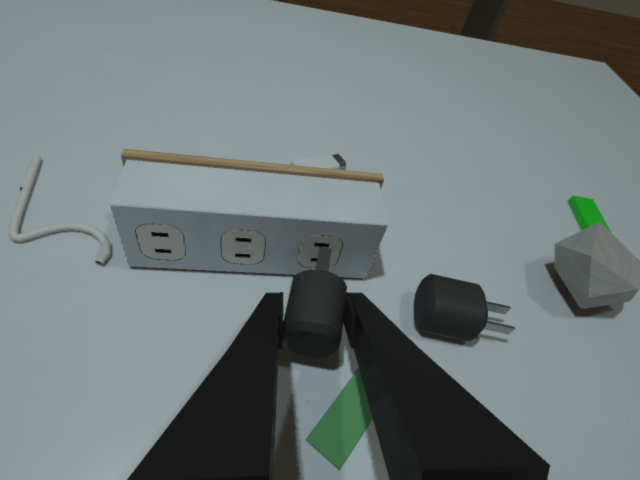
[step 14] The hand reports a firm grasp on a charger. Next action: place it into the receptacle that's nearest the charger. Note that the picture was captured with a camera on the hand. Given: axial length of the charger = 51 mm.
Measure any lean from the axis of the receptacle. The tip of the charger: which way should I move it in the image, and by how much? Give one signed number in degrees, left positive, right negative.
11.1°
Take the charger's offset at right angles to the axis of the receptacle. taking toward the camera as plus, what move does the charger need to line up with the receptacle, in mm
-1.5 mm
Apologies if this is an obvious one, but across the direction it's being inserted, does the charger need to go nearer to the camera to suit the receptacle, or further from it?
further
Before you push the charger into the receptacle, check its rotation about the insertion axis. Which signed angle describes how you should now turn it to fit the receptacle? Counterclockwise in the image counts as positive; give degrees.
-6.0°
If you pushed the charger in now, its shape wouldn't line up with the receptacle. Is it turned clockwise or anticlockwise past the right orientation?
It's turned anticlockwise past it.
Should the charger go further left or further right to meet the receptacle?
left
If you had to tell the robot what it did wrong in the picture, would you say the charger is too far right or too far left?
I'd say it's too far right.
